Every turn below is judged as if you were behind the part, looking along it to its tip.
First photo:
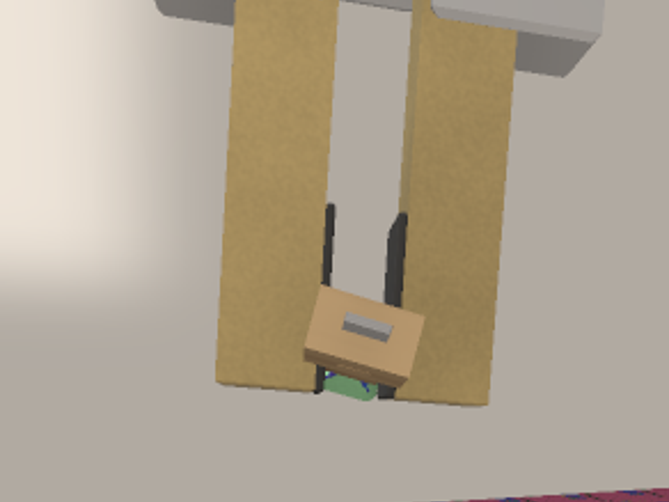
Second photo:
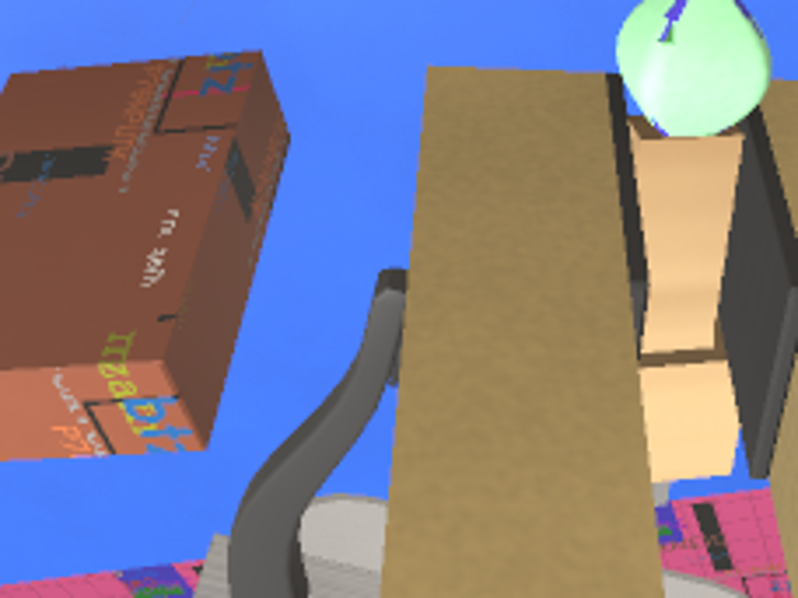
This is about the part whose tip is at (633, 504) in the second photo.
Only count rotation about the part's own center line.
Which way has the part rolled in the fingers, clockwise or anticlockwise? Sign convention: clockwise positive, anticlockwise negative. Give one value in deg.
-11
